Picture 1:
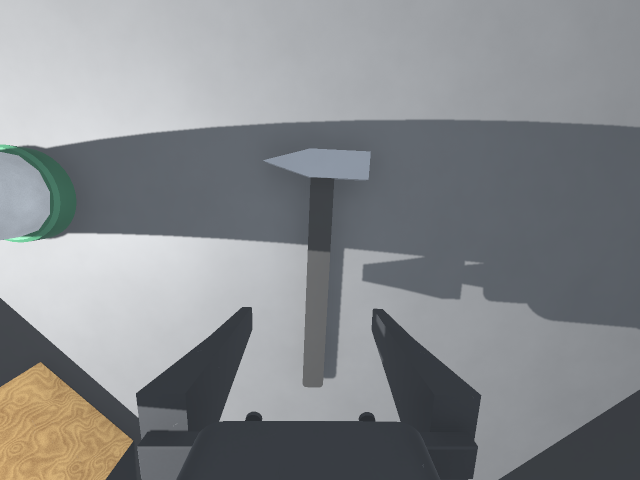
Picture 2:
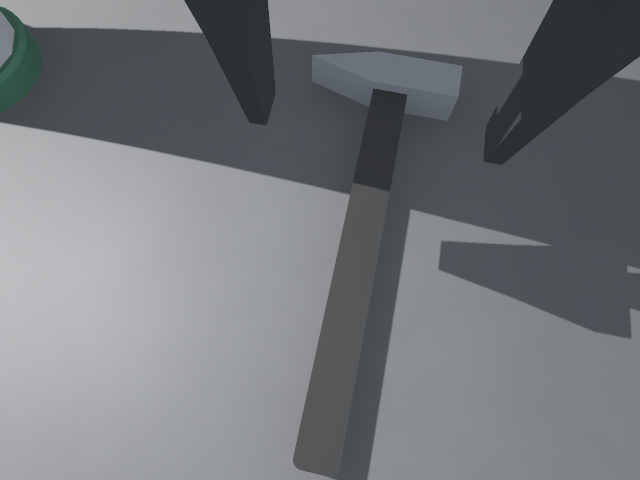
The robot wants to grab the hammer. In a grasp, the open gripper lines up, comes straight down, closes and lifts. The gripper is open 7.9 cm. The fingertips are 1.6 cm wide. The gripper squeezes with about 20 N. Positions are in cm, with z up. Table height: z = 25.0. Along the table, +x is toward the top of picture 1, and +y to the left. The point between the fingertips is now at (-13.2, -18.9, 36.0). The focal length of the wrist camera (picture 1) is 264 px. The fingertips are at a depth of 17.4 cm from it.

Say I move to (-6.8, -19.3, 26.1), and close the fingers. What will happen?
It's held firmly, and lifts cleanly.

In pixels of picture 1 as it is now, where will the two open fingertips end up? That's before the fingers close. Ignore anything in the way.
(277, 209) and (357, 210)
